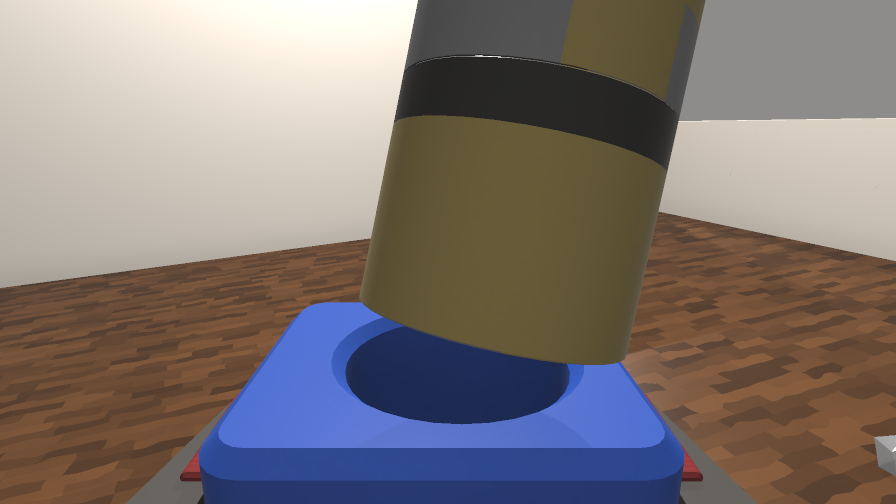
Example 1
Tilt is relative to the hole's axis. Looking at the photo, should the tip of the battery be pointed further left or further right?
It should be pointed further right.

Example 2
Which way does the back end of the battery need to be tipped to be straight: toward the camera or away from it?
The back end needs to be tipped toward the camera.

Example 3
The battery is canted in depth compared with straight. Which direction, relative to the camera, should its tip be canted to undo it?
Away from the camera

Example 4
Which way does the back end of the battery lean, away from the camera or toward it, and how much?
Away from the camera, 13 degrees.

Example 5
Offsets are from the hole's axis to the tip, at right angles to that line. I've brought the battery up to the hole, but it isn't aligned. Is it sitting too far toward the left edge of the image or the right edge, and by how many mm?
The right edge, 4.4 mm

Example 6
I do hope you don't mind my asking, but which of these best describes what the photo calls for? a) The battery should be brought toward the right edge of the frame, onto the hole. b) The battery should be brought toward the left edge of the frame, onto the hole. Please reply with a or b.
b

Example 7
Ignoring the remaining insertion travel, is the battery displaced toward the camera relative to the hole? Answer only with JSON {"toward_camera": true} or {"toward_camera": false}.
{"toward_camera": true}
